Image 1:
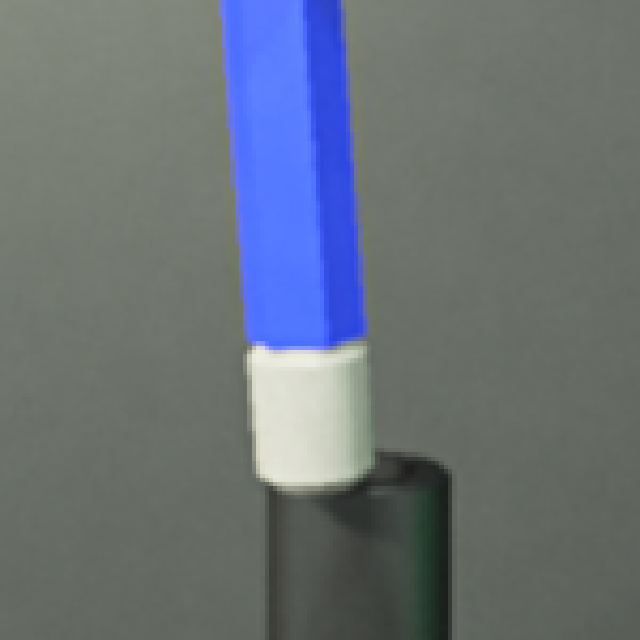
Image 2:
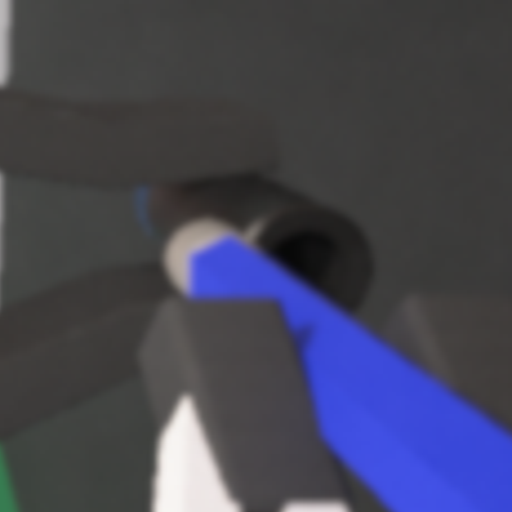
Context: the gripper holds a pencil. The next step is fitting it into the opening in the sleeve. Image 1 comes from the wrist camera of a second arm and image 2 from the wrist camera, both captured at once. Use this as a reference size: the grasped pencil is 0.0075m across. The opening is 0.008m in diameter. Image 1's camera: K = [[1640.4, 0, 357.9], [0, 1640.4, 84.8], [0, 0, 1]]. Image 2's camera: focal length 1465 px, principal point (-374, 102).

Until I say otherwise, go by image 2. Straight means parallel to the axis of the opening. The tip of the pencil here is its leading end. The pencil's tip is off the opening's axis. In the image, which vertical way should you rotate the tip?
Up
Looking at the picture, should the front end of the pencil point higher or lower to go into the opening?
higher
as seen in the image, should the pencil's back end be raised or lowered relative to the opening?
it should be lowered.
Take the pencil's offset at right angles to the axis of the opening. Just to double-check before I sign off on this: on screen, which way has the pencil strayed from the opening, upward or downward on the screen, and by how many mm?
Upward, 1.3 mm
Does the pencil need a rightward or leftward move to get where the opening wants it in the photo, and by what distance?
Rightward, 9.8 mm
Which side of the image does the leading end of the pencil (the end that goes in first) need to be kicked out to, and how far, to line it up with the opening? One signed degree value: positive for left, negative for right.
7°
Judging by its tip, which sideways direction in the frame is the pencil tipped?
Right
